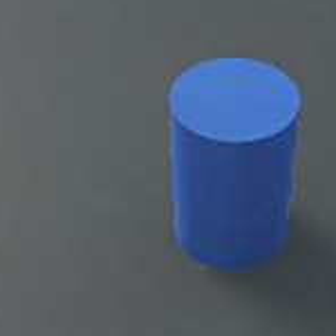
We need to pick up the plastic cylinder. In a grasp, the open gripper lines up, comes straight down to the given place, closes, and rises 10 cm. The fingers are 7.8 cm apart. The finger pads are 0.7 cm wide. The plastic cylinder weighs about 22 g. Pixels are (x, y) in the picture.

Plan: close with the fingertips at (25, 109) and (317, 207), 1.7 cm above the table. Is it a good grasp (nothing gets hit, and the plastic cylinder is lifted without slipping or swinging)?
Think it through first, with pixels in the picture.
Way in: clear.
The fingers overlap it by 2.4 cm from their tips.
Width at the pads: 2.7 cm
Once gripped, the pads press on it head-on.
Weight: about 22 g
Center of mass: (232, 167), 0.0 cm horizontally from the middle of where it's gripped
The pads can hold that.
Answer: Yes.
